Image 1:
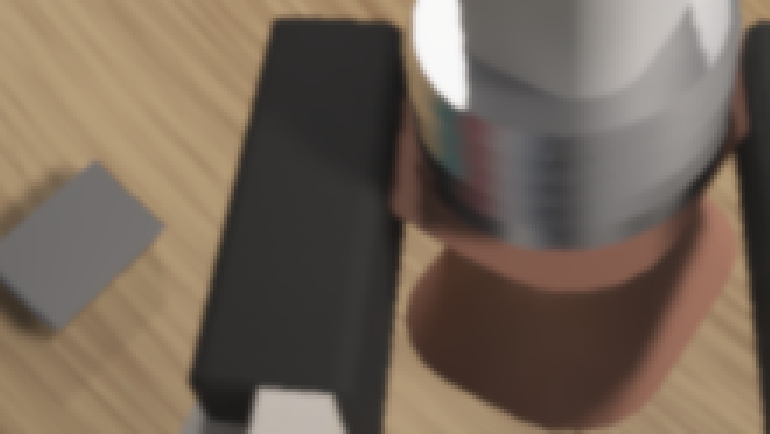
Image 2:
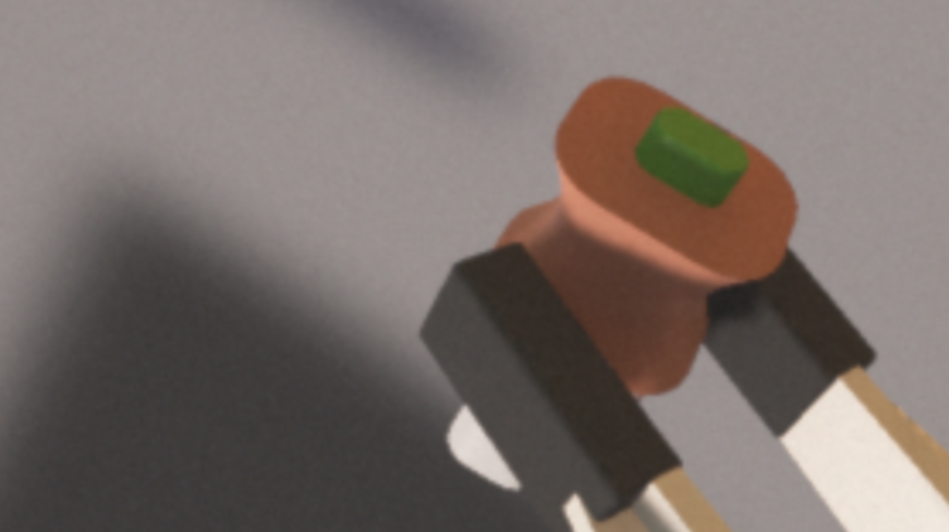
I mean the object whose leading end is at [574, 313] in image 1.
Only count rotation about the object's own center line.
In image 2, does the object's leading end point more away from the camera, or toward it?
Toward
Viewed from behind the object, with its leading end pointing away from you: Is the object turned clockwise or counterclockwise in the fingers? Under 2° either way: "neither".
Clockwise
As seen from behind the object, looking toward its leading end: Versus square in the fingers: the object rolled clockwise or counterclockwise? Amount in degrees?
31° clockwise
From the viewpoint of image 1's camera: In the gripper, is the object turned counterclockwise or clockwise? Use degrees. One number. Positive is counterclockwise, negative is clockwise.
-31
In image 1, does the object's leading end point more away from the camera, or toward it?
Away
